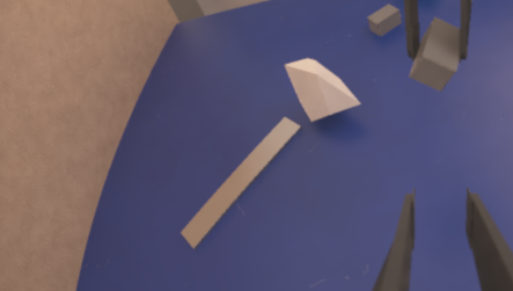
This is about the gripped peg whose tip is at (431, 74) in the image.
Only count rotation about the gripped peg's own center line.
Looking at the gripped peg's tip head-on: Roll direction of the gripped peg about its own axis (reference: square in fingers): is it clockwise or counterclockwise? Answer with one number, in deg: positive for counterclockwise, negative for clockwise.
-29

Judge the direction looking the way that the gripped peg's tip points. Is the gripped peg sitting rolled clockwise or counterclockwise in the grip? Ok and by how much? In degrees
Counterclockwise, 29 deg

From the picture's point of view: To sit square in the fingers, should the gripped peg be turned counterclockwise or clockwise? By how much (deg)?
Counterclockwise, 29 deg

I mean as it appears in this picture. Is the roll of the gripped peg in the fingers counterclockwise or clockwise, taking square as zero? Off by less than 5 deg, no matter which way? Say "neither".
Clockwise
